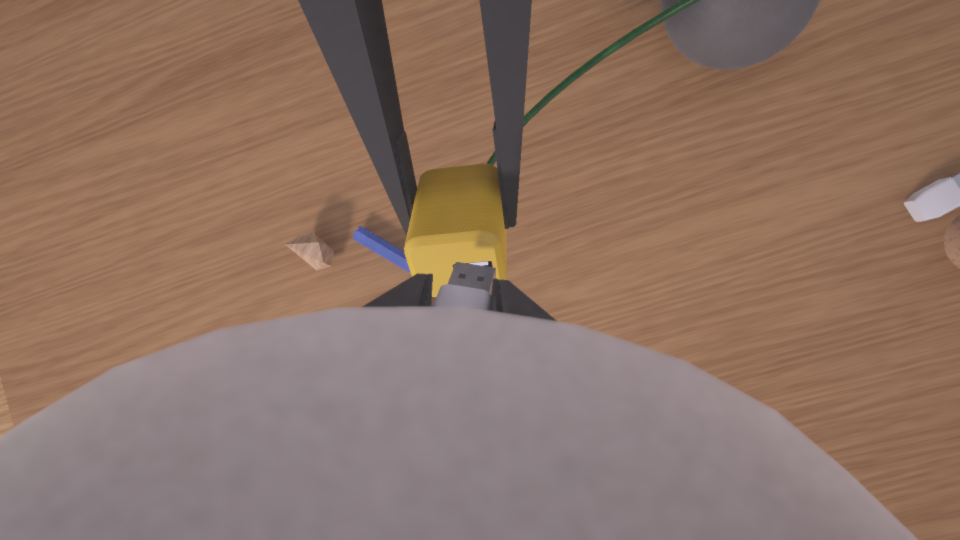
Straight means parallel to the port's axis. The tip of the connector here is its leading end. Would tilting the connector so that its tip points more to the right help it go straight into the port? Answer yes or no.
no
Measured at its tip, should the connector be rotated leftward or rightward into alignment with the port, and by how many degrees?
Leftward, 11°
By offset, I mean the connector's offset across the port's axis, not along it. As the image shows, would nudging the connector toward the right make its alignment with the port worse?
Yes
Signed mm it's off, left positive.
-0.9 mm
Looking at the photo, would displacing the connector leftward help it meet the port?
Yes
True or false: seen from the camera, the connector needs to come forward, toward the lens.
False
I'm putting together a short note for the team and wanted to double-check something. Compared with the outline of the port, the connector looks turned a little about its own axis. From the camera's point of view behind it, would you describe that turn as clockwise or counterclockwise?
Clockwise
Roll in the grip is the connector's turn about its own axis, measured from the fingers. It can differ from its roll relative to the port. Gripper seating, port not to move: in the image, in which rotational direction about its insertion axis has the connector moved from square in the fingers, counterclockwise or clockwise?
Counterclockwise
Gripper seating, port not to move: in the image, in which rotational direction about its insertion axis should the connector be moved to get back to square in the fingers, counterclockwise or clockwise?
Clockwise
